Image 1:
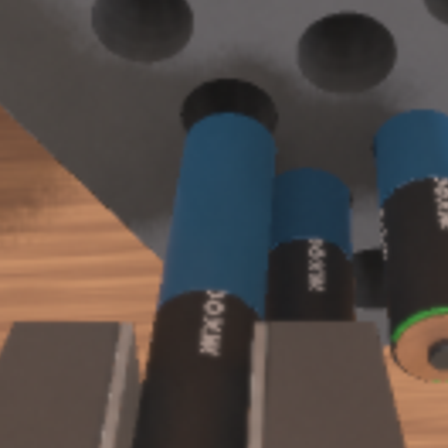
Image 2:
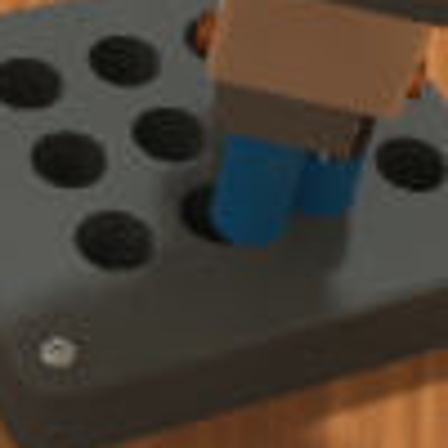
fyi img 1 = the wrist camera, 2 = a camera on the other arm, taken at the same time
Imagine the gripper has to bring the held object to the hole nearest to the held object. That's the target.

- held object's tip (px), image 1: (230,146)
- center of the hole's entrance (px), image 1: (229,117)
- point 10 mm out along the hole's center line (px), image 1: (223,177)
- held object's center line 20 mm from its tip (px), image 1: (214,278)
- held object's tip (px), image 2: (247,218)
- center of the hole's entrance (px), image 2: (218,213)
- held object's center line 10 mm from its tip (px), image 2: (259,170)
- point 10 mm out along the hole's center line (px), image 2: (229,164)
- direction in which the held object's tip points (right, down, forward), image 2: [0.00, 0.56, 0.83]
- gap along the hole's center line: 0.3 mm
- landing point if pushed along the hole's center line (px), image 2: (247,219)
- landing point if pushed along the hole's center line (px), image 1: (230,145)
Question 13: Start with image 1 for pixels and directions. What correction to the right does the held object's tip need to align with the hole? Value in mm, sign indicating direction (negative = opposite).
-0.4
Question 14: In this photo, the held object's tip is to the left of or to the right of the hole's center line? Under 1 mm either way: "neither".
neither
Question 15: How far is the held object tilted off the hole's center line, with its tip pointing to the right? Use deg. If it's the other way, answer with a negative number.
2
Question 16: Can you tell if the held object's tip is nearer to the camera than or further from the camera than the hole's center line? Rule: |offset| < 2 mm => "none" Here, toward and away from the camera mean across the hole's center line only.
further
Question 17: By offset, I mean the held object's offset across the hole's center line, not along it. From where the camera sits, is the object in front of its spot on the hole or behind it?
behind
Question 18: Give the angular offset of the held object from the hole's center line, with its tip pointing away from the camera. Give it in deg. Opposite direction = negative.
0
